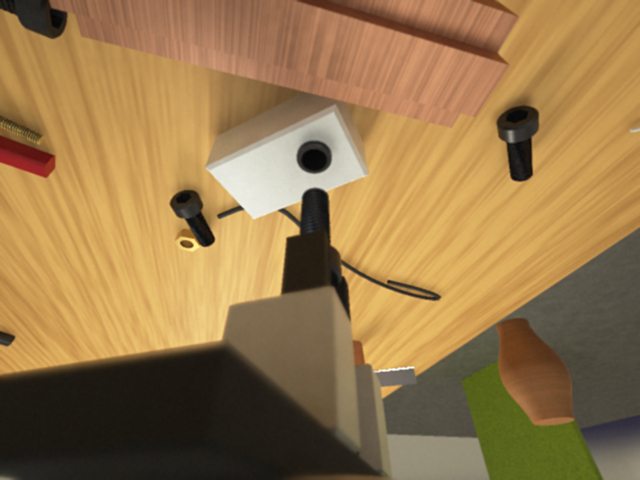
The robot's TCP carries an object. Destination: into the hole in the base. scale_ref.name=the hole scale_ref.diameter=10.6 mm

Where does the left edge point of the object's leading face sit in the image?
(301, 197)
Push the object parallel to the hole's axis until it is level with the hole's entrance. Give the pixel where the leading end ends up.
(315, 158)
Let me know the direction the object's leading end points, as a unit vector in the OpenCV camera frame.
[0.00, -0.73, 0.68]
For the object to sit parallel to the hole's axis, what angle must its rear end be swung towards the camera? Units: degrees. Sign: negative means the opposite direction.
-2.6
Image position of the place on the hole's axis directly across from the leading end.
(314, 199)
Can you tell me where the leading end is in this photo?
(315, 198)
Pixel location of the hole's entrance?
(314, 160)
